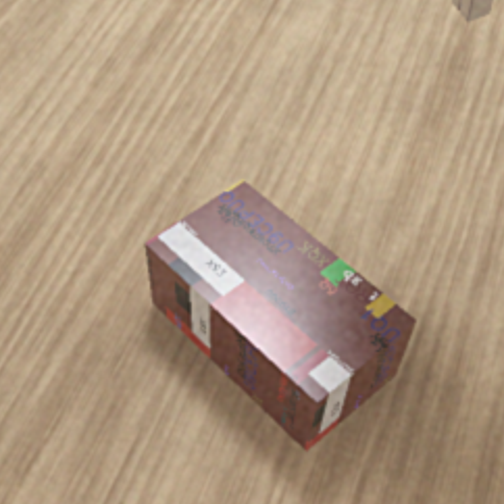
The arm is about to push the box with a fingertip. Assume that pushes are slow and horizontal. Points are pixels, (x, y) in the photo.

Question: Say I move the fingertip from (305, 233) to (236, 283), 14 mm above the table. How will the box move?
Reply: It slides, and turns counterclockwise by about 30° (seen from above).
